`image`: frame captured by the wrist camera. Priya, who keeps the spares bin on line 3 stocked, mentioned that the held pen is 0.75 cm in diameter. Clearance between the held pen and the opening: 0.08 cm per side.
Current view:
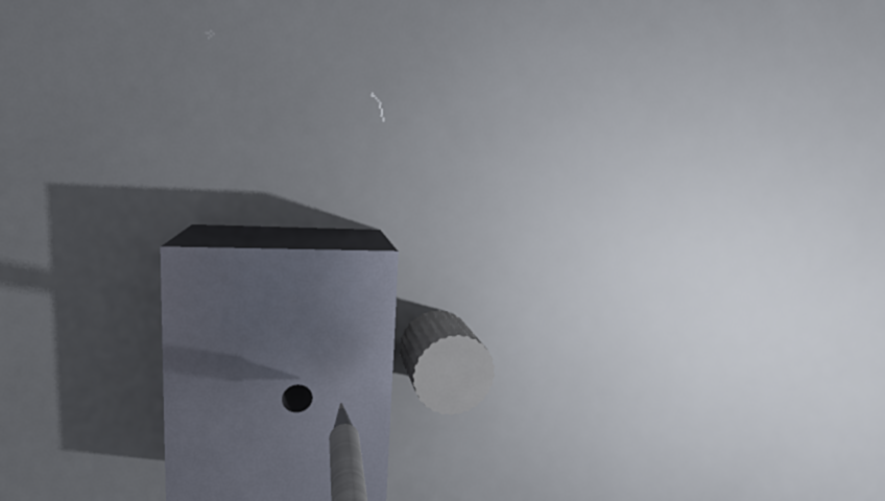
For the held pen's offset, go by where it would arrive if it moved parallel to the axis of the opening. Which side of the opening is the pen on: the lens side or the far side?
the lens side

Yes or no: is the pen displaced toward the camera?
Yes

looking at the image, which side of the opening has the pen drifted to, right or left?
right

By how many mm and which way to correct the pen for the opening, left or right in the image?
12.4 mm left

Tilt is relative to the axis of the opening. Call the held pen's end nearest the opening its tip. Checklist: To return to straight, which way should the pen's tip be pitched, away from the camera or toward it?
The tip should be pitched 3° away from the camera.

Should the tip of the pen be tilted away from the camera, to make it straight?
Yes
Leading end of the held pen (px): (341, 404)
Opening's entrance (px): (297, 398)
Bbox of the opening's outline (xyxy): [281, 384, 312, 412]
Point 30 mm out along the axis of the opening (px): (295, 450)
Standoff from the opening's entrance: 12.4 mm
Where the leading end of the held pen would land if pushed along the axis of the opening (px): (338, 386)
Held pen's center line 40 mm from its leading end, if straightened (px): (351, 485)
